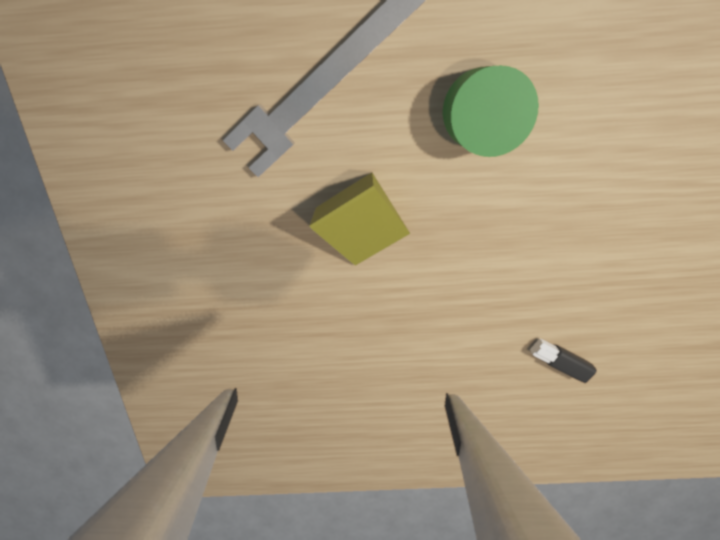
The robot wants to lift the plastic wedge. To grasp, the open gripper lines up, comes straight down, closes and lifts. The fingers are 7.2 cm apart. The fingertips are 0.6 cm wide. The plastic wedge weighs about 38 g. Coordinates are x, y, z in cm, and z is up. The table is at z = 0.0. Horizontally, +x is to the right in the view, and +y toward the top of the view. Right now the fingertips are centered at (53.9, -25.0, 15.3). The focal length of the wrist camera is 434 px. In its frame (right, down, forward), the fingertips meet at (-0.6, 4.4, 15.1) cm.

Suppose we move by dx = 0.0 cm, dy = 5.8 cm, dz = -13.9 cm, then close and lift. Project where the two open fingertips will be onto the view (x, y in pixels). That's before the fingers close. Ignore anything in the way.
(289, 156) and (411, 159)

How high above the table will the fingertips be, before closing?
1.4 cm

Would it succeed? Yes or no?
No

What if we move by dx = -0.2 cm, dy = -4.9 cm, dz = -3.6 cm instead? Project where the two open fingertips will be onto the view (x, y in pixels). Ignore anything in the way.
(266, 425) and (419, 428)

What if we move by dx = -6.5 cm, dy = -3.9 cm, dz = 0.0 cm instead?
(80, 474) and (267, 478)

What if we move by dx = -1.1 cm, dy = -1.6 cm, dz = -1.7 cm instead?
(227, 397) and (407, 401)

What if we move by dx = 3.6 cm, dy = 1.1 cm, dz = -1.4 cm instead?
(342, 344) and (538, 349)
